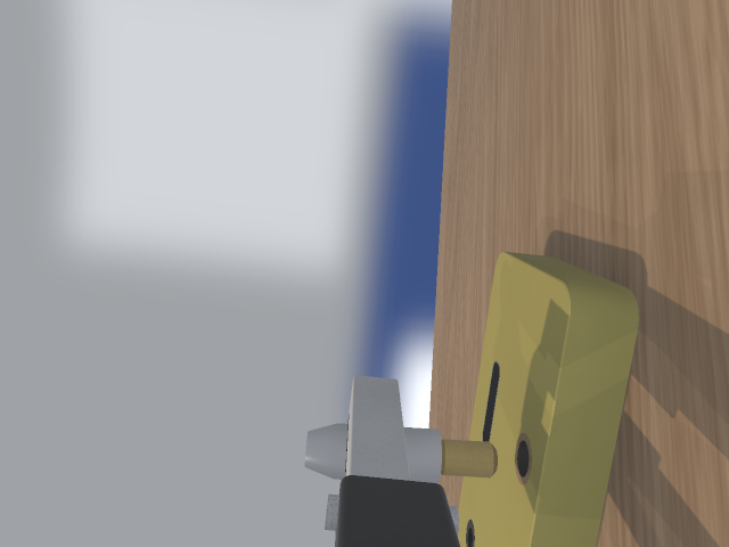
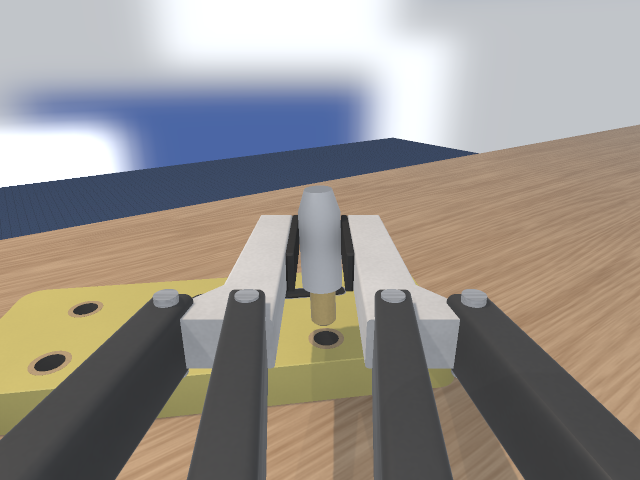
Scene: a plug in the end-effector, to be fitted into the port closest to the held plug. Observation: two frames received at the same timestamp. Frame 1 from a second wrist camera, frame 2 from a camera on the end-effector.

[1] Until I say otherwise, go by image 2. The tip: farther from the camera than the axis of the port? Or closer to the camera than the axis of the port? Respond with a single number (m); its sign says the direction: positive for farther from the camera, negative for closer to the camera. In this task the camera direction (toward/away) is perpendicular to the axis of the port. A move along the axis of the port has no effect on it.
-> -0.0005
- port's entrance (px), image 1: (523, 458)
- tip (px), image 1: (494, 459)
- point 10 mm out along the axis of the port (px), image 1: (482, 454)
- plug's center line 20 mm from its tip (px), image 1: (412, 455)
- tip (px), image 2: (323, 321)
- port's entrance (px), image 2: (326, 338)
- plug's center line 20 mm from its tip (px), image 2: (321, 267)
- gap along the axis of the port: 0.0070 m
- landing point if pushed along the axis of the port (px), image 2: (323, 338)
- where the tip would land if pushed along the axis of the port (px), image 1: (522, 462)
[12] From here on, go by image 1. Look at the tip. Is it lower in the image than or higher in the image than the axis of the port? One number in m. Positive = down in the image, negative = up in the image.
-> 0.0009
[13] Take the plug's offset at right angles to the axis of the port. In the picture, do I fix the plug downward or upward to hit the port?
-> Fix it upward in the picture.
